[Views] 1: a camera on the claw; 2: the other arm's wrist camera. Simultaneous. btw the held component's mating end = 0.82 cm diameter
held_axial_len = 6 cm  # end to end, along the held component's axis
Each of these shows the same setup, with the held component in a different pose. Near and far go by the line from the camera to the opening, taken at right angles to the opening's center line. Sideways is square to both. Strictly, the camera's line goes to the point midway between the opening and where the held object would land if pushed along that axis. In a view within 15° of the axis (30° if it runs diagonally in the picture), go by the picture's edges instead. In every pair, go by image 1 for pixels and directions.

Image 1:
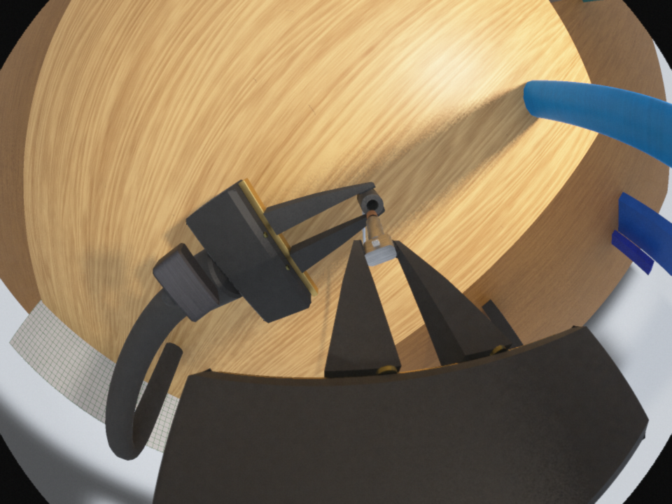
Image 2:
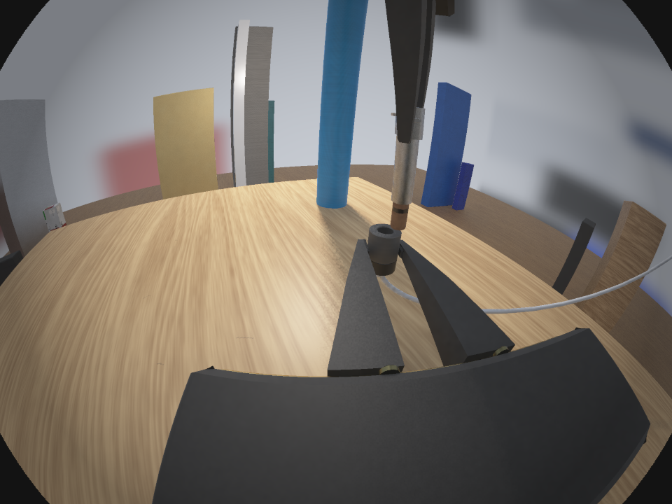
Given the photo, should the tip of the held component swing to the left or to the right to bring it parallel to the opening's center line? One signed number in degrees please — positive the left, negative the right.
5
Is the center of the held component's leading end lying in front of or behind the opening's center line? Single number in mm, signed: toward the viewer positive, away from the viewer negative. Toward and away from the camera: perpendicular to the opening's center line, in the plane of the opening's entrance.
-5.0
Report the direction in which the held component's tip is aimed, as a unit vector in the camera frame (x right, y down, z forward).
[0.06, -0.50, 0.86]

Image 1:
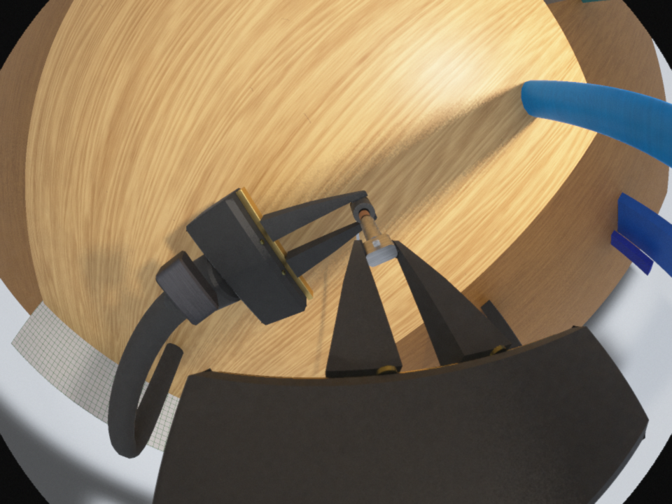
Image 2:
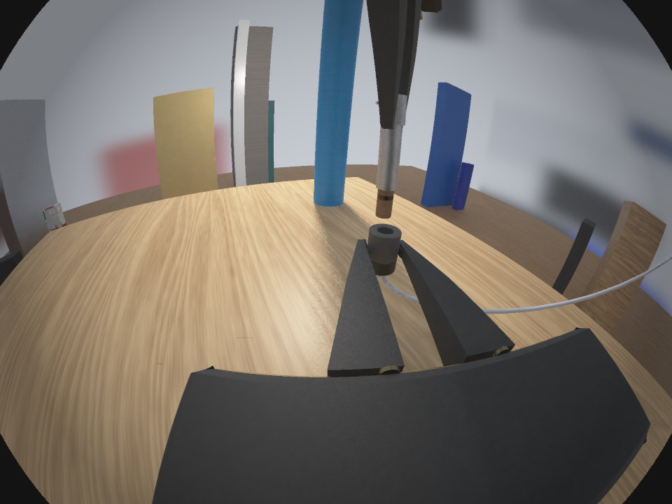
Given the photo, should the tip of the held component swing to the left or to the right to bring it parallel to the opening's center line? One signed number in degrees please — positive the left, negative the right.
0
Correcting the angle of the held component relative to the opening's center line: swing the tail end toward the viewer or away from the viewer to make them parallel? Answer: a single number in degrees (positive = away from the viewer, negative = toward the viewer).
0
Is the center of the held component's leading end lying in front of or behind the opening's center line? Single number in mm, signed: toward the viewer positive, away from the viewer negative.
2.5
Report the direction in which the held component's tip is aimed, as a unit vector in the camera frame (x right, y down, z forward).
[-0.05, -0.50, 0.87]

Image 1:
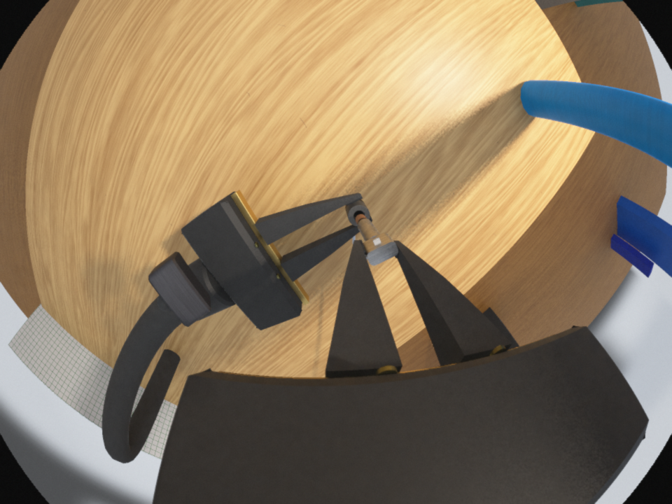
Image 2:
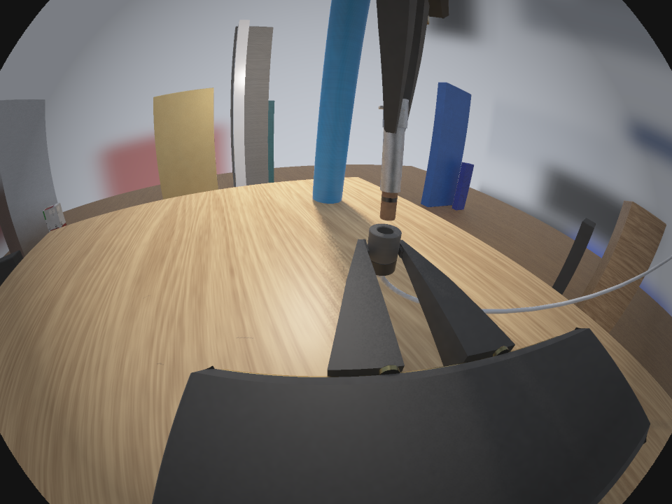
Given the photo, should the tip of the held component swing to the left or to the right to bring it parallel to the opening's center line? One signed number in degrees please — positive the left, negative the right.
-3
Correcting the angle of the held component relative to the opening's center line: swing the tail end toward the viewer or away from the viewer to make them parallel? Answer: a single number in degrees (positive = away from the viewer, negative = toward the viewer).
1
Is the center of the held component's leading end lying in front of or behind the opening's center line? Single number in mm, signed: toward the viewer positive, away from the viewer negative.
-0.2
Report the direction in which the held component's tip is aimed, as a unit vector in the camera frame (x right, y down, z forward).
[-0.10, -0.43, 0.90]

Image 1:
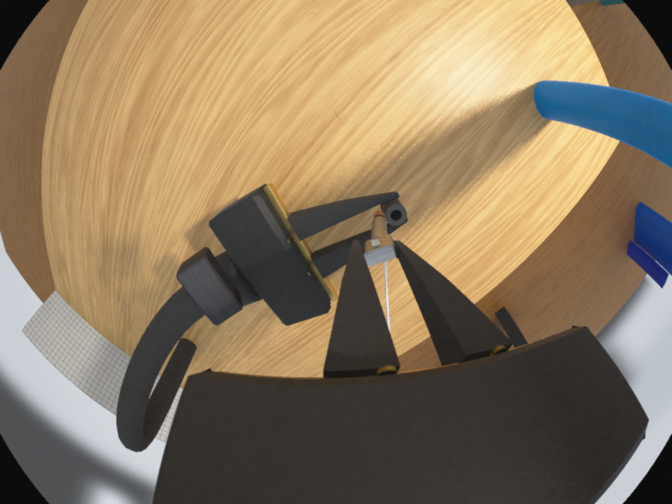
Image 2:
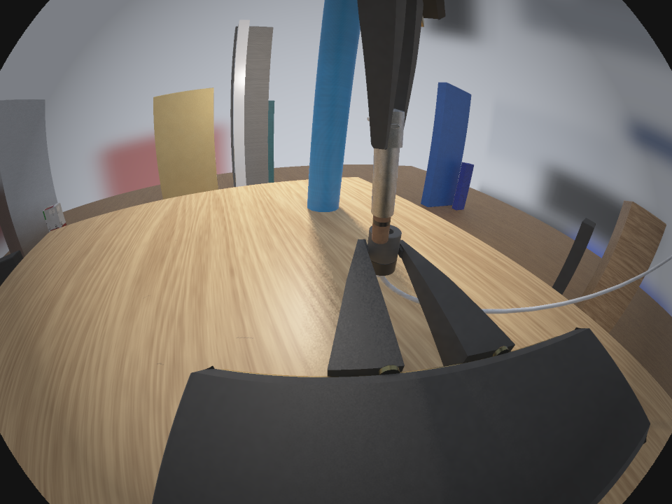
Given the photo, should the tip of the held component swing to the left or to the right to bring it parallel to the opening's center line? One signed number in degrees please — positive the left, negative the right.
7
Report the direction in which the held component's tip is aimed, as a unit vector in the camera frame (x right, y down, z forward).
[0.16, -0.49, 0.85]

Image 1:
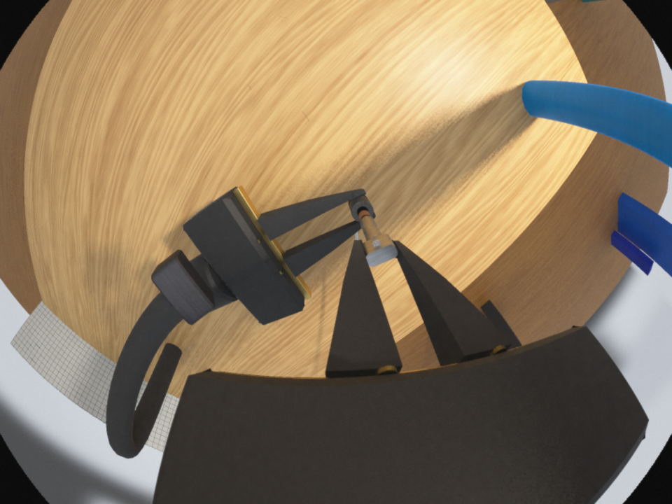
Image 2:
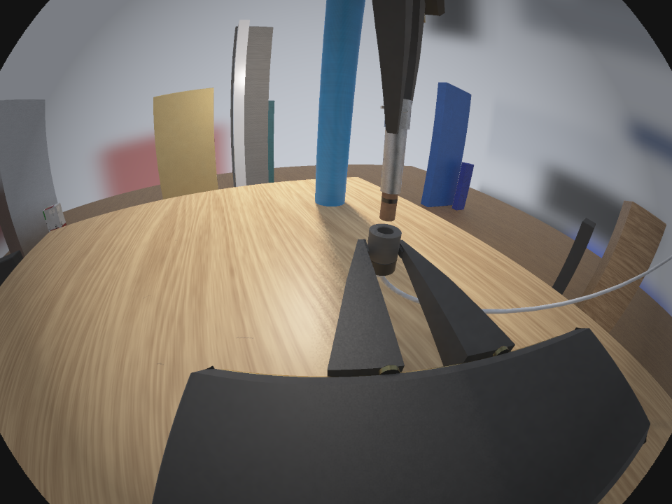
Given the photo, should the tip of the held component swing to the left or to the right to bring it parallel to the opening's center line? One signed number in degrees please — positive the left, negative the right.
0
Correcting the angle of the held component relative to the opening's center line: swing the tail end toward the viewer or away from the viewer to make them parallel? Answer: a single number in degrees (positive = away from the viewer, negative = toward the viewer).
0
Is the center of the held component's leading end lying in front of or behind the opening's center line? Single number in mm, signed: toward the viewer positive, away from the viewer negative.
0.0
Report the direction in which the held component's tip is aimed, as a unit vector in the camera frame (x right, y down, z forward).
[-0.05, -0.50, 0.87]

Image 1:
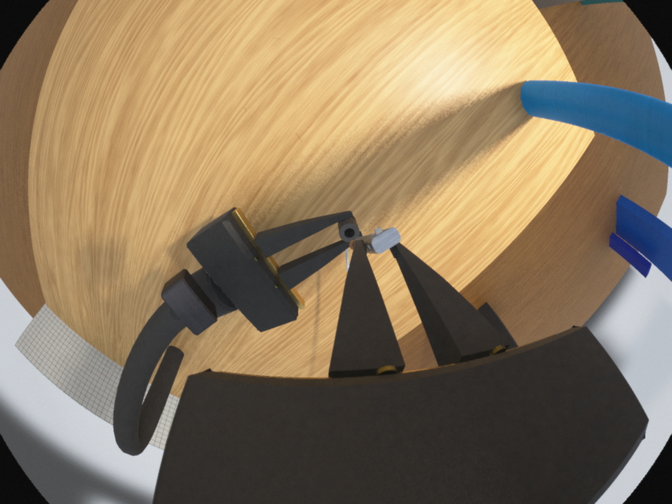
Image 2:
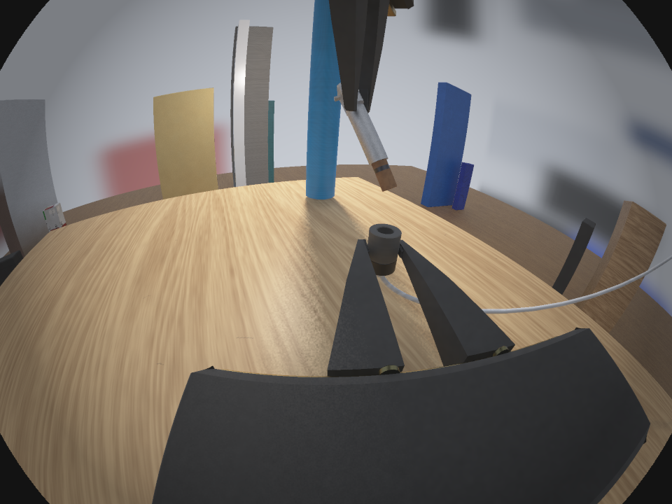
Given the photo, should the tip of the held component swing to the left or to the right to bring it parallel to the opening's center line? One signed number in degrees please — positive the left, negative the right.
-16
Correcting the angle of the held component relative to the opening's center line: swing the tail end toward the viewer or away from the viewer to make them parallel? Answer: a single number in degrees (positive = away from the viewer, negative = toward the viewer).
27
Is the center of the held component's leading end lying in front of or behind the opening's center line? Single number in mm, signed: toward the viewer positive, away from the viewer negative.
0.3
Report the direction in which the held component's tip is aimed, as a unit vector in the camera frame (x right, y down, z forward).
[-0.21, 0.01, 0.98]
